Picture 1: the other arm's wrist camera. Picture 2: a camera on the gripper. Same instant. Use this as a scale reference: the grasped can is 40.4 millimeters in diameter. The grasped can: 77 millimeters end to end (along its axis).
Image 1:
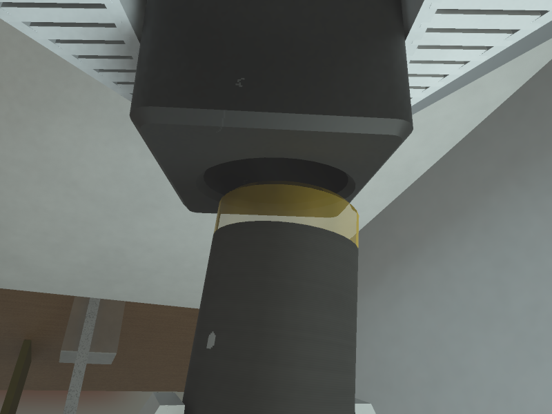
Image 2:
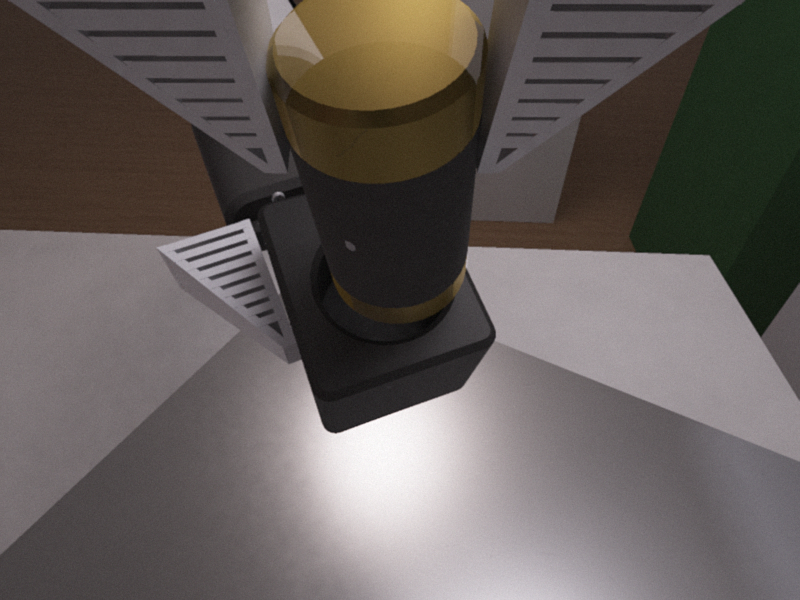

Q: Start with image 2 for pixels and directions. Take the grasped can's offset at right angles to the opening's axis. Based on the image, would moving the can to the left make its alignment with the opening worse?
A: No
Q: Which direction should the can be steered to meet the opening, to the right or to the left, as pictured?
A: It should be steered to the left.
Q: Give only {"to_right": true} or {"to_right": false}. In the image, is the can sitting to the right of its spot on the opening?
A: {"to_right": true}
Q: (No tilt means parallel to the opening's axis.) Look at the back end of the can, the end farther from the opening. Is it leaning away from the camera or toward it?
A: Away
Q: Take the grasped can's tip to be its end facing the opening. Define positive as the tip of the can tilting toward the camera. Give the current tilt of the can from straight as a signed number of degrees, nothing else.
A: 3.1
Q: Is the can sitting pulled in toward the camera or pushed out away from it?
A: Pushed out away from the camera, 1 mm.
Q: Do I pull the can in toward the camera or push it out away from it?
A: Pull it in toward the camera, 1 mm.
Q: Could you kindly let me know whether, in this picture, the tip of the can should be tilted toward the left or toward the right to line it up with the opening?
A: The tip should be tilted toward the left.
